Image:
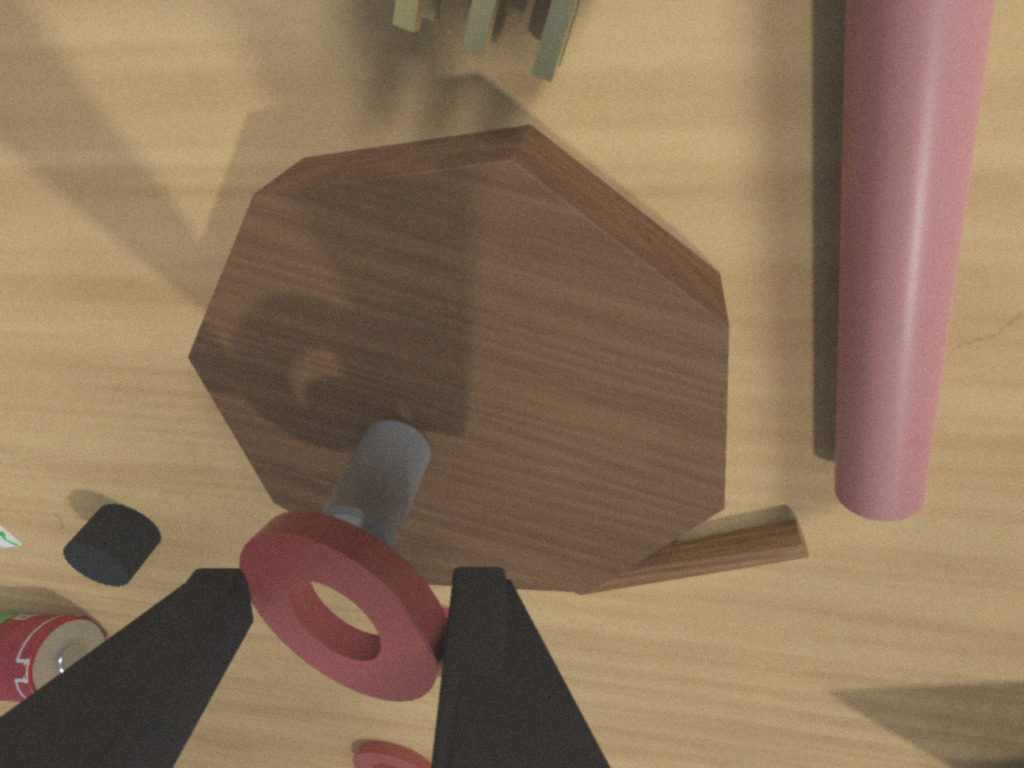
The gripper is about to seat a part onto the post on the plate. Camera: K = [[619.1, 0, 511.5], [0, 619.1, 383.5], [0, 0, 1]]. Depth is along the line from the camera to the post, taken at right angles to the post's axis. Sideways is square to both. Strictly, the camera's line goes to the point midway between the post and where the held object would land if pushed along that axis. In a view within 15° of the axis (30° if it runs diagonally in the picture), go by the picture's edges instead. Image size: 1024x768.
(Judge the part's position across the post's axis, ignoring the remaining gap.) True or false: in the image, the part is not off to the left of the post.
True

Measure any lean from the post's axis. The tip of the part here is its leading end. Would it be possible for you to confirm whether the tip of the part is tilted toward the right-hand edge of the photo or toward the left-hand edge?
It is tilted toward the right-hand edge.

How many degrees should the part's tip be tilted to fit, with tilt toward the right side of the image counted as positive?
-14°

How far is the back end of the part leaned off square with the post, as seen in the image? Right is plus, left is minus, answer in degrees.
-14°

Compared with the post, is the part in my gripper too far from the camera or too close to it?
It's too close to the camera.

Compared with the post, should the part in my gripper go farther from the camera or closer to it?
It should go farther from the camera.
